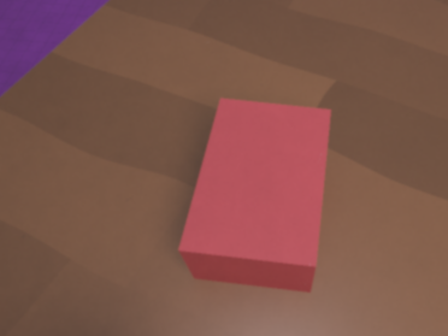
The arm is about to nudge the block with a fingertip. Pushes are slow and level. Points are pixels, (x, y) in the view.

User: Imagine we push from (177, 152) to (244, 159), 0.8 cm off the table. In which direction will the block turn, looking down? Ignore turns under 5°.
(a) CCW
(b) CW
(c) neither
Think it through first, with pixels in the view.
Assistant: In the view, it goes mostly right.
The center of mass is at (264, 192). Projected to the push's height, it's at (264, 200).
The push's line passes above the center of mass.
Pushing right, above the center of mass, turns it clockwise.
Answer: b
